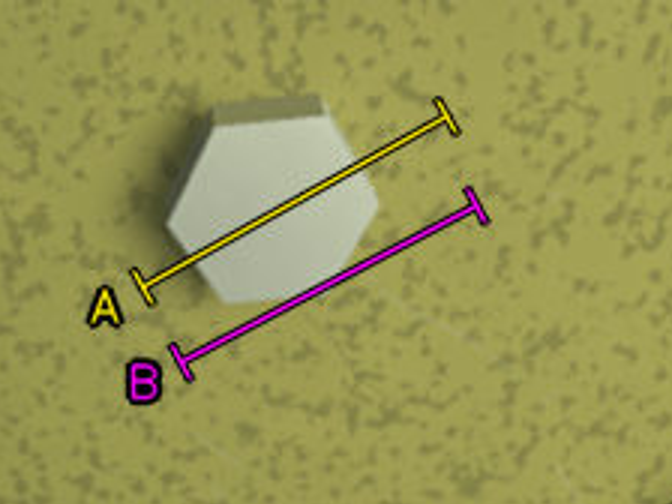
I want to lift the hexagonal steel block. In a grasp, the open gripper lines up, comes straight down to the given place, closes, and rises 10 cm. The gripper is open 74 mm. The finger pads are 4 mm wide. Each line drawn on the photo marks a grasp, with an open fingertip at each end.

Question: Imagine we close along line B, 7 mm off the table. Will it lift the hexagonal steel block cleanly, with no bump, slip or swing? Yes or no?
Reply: No
